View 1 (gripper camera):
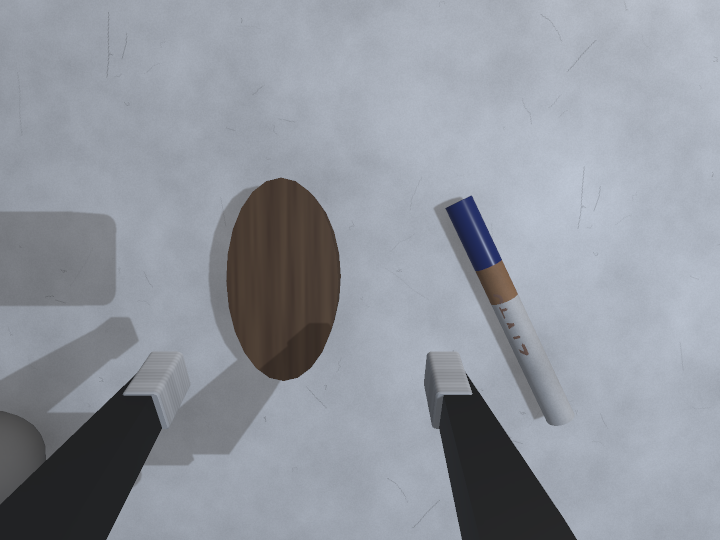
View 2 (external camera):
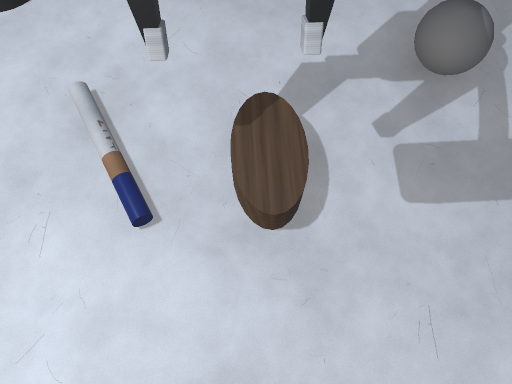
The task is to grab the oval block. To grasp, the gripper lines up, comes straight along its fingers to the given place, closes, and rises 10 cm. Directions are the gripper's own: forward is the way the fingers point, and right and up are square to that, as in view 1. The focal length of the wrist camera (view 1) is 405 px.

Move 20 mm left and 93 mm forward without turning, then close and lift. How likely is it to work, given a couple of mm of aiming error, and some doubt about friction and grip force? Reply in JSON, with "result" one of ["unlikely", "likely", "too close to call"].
{"result": "likely"}

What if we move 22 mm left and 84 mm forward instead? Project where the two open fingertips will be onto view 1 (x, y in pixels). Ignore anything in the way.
(206, 256) and (360, 256)

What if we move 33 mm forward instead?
(217, 313) and (413, 313)

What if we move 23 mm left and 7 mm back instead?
(105, 384) and (355, 384)

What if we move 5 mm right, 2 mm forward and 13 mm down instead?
(210, 393) and (435, 393)
